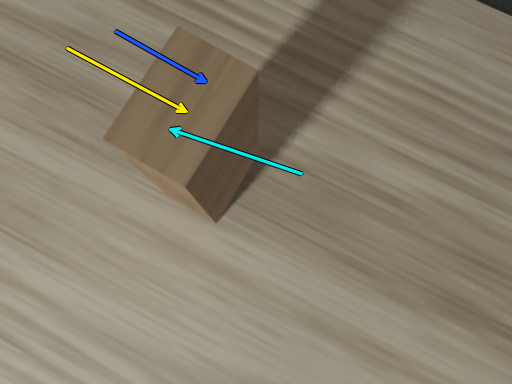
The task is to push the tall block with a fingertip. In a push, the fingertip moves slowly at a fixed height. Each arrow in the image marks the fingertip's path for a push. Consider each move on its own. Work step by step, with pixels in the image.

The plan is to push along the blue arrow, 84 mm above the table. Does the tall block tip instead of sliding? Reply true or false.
Center of mass: [201, 148]
Path: [116, 31] to [205, 81]
The push is 84 mm up, and the edge of the base is 15 mm past the center of mass.
Tipping takes table friction over about 0.2, and most tables have more.
Answer: true

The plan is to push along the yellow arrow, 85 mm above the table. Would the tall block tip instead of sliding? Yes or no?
Center of mass: [201, 148]
Path: [67, 48] to [185, 111]
The push is 85 mm up, and the edge of the base is 13 mm past the center of mass.
Tipping takes table friction over about 0.2, and most tables have more.
Answer: Yes
